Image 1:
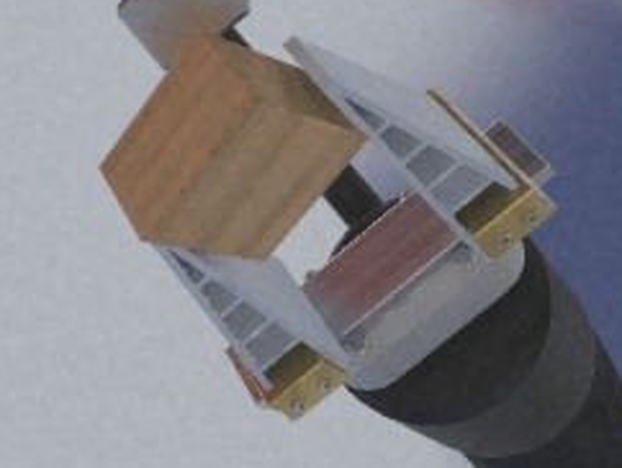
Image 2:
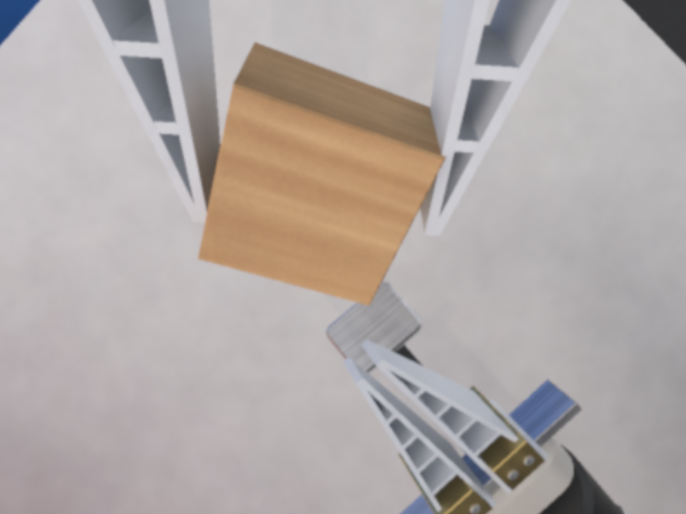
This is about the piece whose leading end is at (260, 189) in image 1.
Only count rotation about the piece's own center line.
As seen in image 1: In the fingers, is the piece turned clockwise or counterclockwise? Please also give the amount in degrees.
16° counterclockwise
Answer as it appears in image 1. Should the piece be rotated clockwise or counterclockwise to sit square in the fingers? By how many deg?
16° clockwise
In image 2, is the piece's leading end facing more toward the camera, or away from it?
Away
